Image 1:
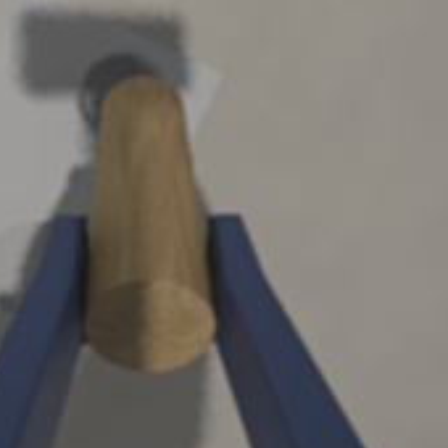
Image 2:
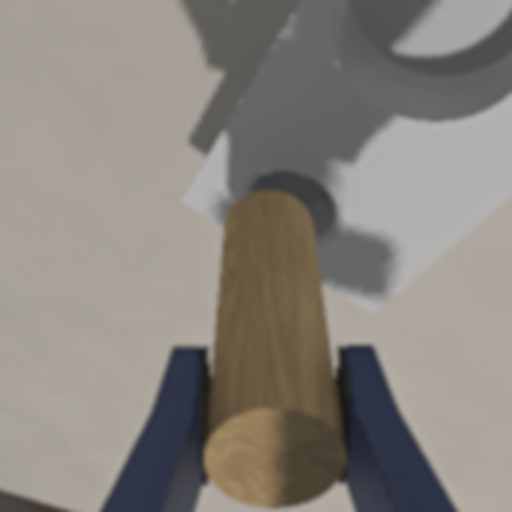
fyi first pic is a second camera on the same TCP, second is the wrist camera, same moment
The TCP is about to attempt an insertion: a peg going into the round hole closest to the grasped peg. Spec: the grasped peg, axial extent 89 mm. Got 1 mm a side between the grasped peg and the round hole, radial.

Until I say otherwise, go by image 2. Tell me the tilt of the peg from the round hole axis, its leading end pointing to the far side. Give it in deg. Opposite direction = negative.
+19
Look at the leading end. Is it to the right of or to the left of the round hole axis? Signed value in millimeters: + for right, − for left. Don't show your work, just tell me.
-3.7
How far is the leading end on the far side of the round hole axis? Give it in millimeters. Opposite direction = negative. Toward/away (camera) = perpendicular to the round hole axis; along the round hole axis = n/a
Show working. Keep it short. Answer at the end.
Image 2: leading end at [268, 230], round hole at [289, 211]
Image 1: leading end at [143, 113], round hole at [122, 97]
Let g be the gap along the axis, d the offset away from image 2's camera, and s the offset to the right in image 2
s ≈ -3.7 mm
In image 2 it looks 7.8 mm out along the axis: 0.7 g + 0.72 d + 0.01 s = 7.8
In image 1 it looks -0.1 mm across the axis (down is positive): -0.9 d + 0.43 s = -0.1
Solving: g = 12.9 mm, d = -1.7 mm
So: -1.7
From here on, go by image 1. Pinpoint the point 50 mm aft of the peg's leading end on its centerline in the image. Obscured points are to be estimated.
[146, 210]
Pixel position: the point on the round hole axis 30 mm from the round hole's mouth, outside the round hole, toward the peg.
[151, 120]
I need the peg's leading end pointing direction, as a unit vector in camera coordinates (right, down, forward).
[0.01, -0.49, 0.87]
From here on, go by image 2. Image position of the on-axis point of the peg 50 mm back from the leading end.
[271, 334]
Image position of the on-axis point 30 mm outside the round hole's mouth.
[261, 279]
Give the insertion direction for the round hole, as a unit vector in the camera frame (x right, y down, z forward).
[0.30, -0.67, 0.68]
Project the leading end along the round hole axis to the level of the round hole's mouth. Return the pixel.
[280, 203]
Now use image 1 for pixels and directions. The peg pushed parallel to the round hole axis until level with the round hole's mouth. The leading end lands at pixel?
[131, 104]
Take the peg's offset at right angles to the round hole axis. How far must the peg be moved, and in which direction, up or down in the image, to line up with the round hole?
2.5 mm up
